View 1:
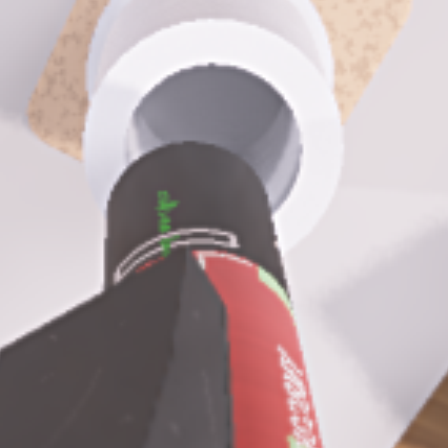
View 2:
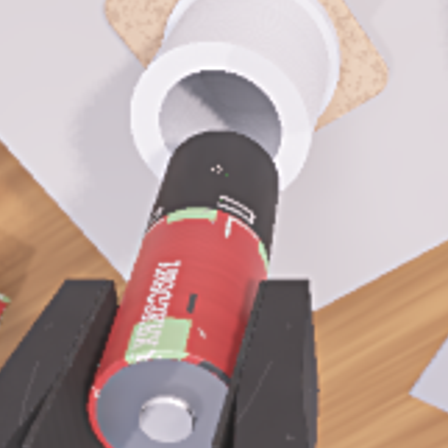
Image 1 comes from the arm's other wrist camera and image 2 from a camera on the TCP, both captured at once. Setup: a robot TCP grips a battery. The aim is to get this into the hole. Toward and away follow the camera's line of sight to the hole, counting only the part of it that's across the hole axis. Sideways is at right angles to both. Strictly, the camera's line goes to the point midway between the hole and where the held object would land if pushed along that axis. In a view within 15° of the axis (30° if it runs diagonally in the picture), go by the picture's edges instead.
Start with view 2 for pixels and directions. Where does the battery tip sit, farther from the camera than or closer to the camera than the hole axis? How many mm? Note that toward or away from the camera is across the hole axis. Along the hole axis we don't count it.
farther, 3.6 mm

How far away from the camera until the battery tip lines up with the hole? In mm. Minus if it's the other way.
-3.6

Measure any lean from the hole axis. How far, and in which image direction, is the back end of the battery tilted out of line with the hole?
4° to the right

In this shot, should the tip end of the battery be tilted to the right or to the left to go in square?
It should be tilted to the right.
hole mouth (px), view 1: [213, 153]
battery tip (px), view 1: [188, 219]
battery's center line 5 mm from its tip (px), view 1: [189, 236]
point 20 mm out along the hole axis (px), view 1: [215, 206]
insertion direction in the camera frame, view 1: [0.00, -0.54, 0.84]
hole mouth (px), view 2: [220, 128]
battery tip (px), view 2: [223, 180]
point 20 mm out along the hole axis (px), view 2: [199, 174]
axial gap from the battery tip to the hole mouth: 12.4 mm
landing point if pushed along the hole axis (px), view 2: [235, 152]
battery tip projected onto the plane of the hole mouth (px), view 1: [188, 186]
